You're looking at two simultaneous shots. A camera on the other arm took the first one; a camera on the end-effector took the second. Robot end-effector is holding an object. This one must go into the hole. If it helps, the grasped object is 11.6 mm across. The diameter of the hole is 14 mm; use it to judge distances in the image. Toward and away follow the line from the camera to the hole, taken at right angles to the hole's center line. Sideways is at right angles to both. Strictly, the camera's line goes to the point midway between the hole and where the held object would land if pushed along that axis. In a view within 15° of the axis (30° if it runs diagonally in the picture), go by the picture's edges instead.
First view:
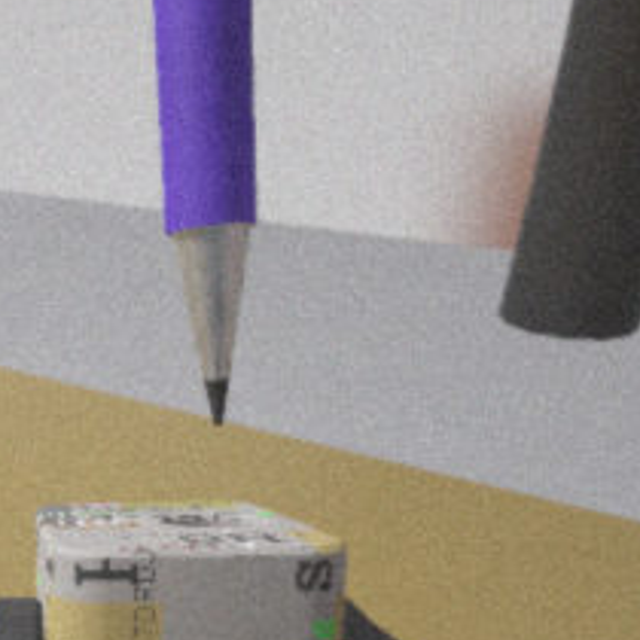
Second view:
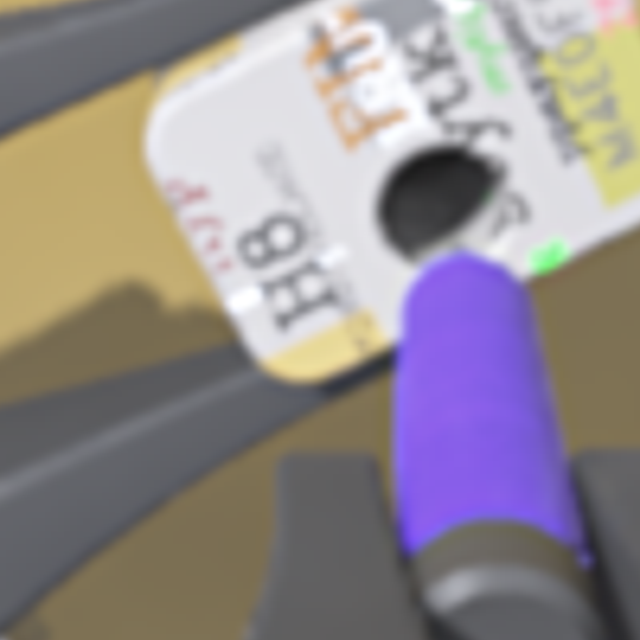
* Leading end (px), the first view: [218, 425]
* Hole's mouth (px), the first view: [214, 520]
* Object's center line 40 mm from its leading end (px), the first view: [205, 93]
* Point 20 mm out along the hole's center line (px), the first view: [218, 370]
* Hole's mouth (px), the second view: [444, 211]
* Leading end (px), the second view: [459, 248]
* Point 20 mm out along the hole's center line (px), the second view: [468, 268]
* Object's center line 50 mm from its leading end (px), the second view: [475, 413]
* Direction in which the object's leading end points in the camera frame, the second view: [0.09, -0.35, 0.93]
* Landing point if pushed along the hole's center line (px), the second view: [444, 213]
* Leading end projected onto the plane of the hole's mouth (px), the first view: [215, 520]
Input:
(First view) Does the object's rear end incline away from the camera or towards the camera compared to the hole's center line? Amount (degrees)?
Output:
Towards, 5°
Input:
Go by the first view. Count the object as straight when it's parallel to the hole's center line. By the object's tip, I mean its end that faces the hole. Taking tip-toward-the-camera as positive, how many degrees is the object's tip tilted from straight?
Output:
-5 degrees
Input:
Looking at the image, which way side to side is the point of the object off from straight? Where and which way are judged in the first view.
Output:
Right
